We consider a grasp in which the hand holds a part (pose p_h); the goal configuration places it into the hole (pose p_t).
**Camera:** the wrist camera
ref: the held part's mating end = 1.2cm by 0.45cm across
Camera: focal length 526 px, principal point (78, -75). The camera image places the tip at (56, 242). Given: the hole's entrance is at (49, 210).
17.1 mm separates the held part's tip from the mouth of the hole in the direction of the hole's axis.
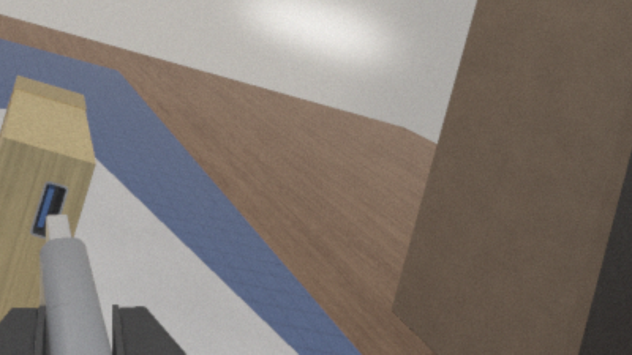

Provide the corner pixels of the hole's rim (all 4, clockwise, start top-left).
(47, 182), (66, 188), (51, 238), (31, 232)

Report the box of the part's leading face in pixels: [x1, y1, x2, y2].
[45, 213, 67, 270]

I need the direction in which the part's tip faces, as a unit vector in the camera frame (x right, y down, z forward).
[-0.14, -0.03, 0.99]

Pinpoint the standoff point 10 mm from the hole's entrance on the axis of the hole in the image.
(49, 233)

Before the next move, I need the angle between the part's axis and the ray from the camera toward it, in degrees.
33 degrees

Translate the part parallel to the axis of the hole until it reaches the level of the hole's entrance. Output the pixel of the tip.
(55, 201)

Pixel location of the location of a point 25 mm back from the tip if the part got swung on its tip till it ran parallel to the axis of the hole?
(58, 328)

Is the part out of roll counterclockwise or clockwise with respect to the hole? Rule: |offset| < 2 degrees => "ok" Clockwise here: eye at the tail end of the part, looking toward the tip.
Counterclockwise

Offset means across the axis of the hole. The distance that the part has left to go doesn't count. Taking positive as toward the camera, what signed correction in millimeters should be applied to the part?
-2.1 mm

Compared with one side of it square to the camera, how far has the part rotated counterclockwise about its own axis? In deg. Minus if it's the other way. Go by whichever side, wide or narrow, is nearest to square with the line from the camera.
-9

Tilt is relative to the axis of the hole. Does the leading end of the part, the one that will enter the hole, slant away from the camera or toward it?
toward

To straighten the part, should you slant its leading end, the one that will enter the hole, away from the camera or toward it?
away

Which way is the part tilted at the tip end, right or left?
Left

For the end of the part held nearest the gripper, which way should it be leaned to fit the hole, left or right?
left
